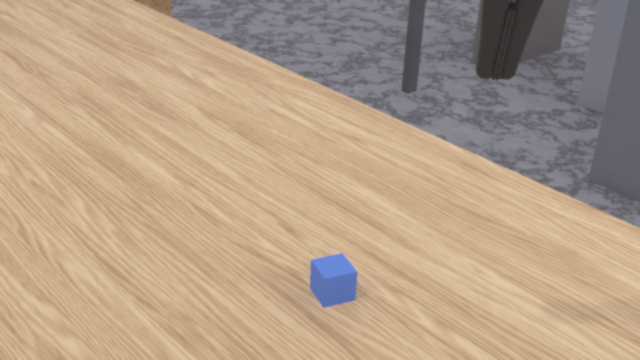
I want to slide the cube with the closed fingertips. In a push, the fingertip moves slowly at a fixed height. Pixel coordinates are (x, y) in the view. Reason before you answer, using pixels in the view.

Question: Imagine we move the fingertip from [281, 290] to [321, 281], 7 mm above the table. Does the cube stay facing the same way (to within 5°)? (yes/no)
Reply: Center of mass: [333, 280]
Looking along the push, its line passes 6 mm left of the center of mass.
Pushing on the left turns it clockwise.
Answer: no
